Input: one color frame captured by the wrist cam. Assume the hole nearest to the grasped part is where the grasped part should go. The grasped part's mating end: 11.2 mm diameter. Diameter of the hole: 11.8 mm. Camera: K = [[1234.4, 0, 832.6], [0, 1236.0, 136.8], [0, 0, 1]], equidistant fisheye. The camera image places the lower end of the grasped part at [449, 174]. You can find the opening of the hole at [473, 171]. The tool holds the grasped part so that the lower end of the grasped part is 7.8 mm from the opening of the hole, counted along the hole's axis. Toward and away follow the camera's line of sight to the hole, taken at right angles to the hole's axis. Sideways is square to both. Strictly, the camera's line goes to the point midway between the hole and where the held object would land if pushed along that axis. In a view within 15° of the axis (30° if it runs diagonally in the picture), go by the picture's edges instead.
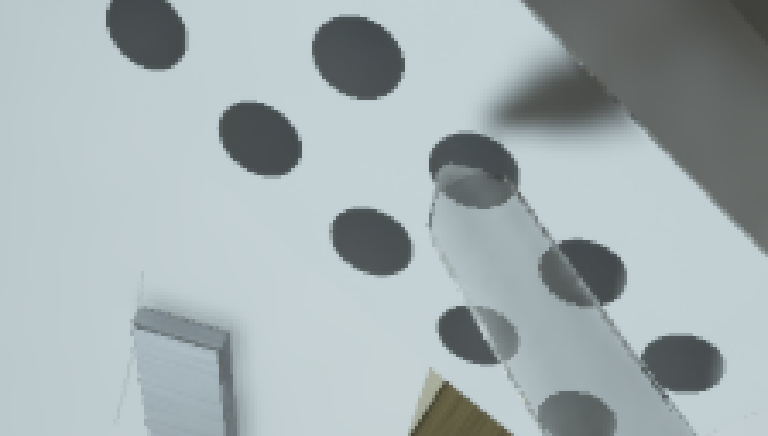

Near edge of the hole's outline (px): [487, 136]
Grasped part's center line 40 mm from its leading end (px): [581, 382]
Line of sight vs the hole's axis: 40 degrees
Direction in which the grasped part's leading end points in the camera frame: [-0.54, -0.45, 0.72]
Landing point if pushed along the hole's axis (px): [465, 135]
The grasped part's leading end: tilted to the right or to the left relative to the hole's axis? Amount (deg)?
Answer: Left, 27 degrees
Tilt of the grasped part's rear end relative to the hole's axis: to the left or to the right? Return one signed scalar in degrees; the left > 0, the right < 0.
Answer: -27
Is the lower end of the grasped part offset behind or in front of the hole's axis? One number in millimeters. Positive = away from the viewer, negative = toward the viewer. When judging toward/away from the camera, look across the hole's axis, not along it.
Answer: -4.8
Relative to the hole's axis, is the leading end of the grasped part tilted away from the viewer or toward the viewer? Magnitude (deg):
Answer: Away, 19 degrees
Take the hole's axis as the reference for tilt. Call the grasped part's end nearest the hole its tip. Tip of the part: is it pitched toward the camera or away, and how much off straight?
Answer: Away, 19°
